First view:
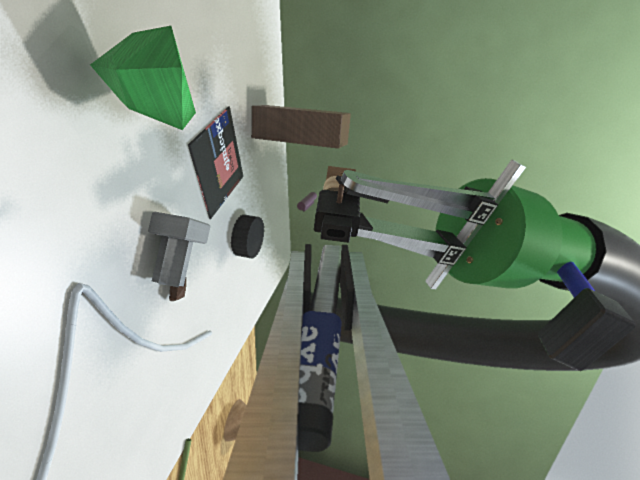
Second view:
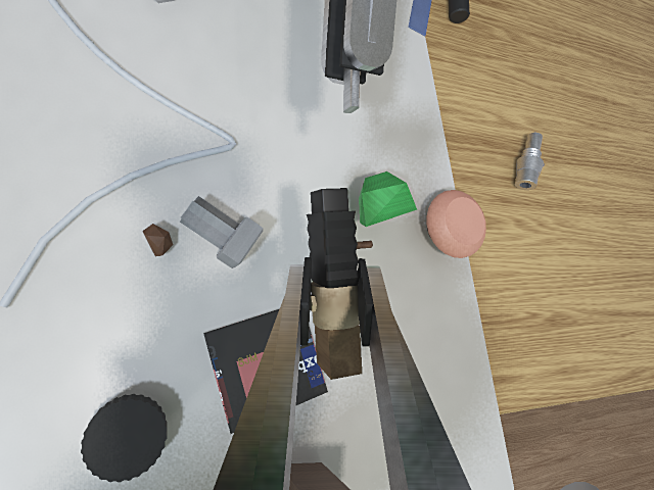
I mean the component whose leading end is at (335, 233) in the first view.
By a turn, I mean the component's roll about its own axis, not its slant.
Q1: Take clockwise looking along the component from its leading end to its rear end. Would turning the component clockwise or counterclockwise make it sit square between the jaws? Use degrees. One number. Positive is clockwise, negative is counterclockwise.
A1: 17.1

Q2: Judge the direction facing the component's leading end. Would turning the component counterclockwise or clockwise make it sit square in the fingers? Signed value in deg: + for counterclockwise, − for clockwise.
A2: -17.1

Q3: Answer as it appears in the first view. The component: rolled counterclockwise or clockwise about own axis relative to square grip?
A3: Counterclockwise
